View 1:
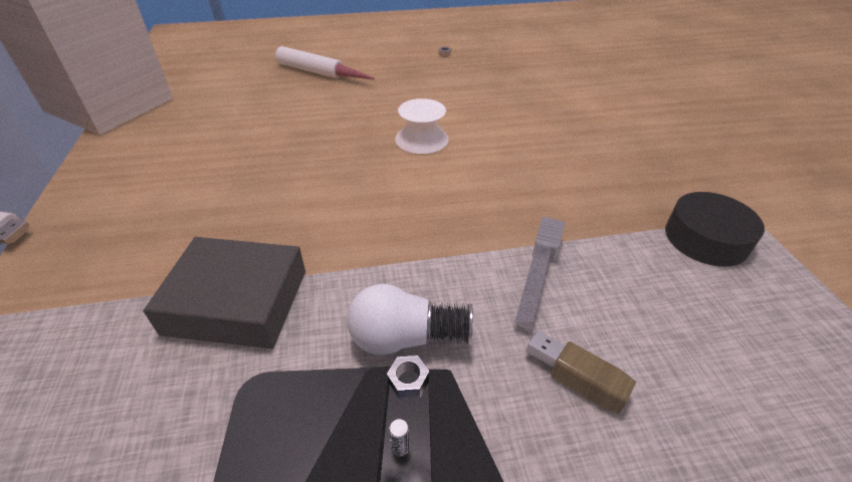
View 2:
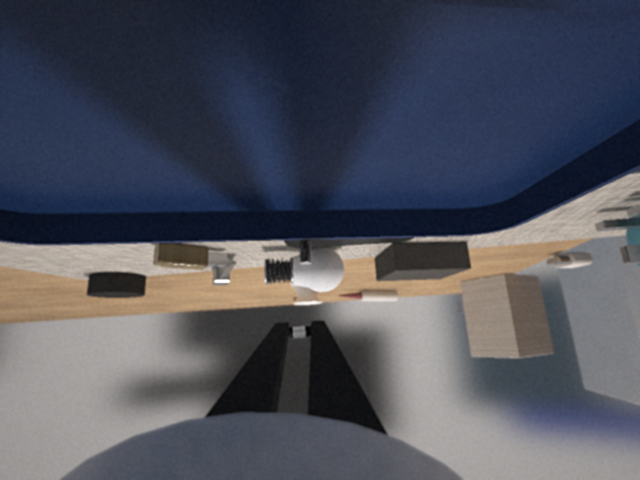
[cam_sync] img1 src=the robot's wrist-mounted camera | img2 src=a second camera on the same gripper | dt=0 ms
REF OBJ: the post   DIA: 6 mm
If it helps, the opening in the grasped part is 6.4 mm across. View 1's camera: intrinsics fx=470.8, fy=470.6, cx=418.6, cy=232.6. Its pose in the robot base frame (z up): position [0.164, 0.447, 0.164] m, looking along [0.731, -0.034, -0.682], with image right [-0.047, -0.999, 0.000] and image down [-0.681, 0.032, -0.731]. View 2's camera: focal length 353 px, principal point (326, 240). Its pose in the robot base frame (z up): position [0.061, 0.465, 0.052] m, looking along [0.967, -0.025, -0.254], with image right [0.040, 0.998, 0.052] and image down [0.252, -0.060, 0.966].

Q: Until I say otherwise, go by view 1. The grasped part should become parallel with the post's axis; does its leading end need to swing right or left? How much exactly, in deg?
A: left, 2°
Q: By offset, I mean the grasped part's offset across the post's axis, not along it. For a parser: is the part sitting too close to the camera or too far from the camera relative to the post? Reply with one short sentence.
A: It is too close to the camera.
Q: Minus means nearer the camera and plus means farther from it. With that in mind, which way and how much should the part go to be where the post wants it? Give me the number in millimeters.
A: +1.3 mm
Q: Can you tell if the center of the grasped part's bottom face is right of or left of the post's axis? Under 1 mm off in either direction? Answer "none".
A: right
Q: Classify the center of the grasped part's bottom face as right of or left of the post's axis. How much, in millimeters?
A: right, 3.6 mm
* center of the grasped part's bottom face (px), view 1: (409, 382)
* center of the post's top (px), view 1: (398, 427)
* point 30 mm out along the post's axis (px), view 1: (395, 377)
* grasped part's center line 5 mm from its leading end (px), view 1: (408, 372)
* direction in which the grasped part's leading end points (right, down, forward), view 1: [0.04, 0.72, 0.70]
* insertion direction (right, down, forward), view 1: [0.00, 0.73, 0.68]
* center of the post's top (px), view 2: (305, 263)
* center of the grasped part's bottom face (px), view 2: (299, 326)
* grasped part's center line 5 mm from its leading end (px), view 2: (300, 337)
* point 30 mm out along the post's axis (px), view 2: (308, 326)
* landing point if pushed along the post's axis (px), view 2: (297, 263)
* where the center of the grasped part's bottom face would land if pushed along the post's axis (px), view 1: (410, 431)
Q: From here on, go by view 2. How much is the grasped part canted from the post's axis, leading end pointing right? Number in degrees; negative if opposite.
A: -2
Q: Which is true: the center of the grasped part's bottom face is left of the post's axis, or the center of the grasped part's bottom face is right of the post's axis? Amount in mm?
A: left, 3.7 mm
